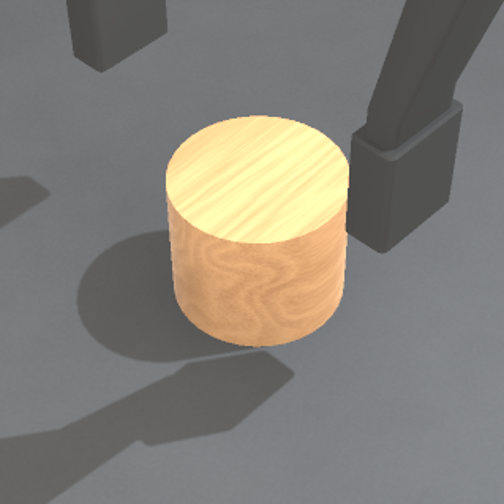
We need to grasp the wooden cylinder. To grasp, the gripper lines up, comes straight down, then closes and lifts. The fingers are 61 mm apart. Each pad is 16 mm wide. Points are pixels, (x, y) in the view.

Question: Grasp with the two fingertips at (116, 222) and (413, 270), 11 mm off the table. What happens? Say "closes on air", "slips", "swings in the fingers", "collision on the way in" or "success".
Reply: success
